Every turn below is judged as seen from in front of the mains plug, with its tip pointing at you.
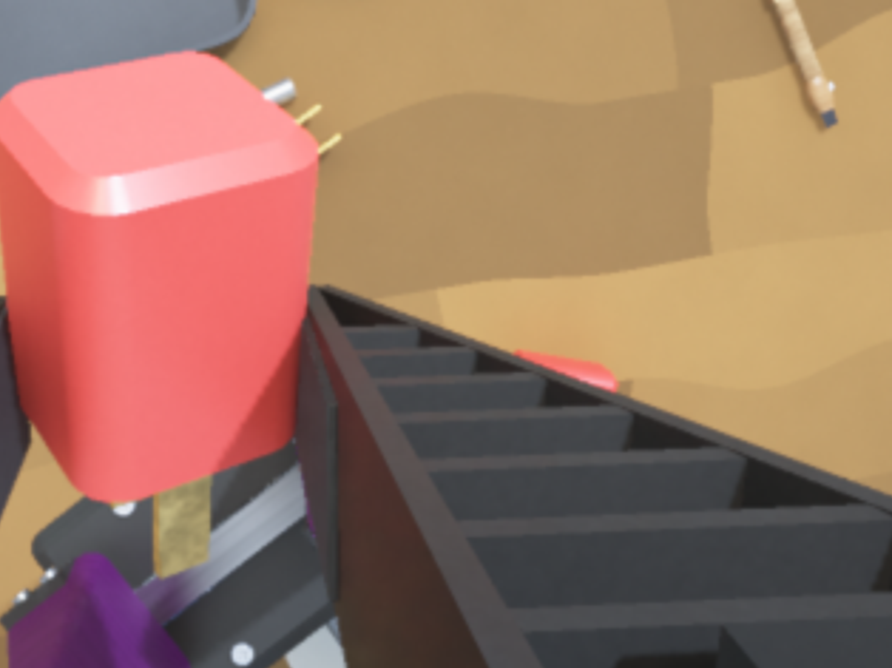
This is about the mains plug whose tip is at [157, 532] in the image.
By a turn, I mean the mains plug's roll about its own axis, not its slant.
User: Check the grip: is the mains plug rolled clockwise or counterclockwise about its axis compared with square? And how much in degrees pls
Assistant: clockwise, 27°
